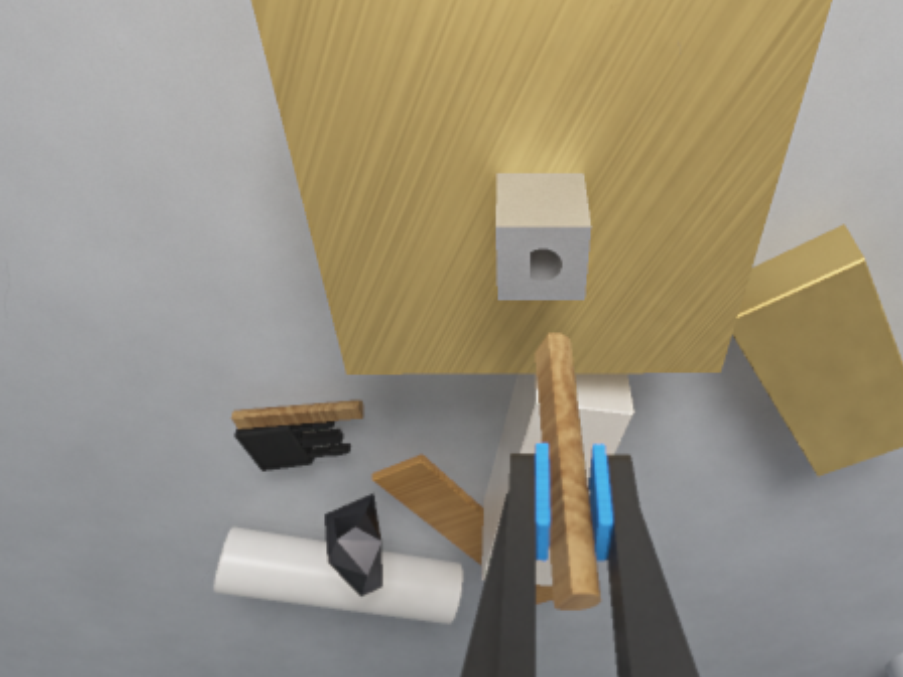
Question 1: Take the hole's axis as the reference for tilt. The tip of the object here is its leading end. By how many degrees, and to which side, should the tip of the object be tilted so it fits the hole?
2° to the right
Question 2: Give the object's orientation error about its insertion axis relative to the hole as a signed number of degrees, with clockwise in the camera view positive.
23°
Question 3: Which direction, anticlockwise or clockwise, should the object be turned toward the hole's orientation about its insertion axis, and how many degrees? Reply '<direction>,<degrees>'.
anticlockwise,23
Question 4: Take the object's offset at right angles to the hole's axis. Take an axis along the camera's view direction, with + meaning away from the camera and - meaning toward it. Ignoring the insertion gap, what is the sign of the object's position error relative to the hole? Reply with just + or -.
+
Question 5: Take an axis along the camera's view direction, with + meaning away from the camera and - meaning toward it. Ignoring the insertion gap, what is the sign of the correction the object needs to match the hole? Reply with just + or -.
-
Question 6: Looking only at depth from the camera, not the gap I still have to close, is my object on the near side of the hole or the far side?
It's on the far side.
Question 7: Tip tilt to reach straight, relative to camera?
7° away from the camera.
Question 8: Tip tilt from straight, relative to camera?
7° toward the camera.
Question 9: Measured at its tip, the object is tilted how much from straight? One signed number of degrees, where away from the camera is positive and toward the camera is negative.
-7°
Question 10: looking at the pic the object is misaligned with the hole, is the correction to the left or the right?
to the left
